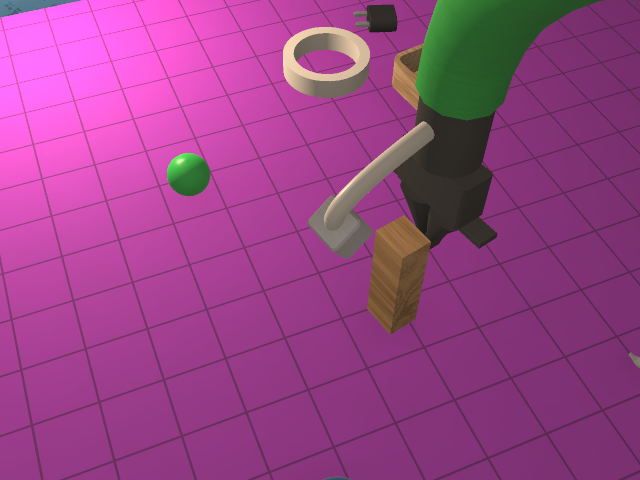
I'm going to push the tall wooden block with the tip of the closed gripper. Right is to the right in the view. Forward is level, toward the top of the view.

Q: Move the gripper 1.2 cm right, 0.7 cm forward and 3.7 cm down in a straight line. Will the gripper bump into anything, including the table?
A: No.
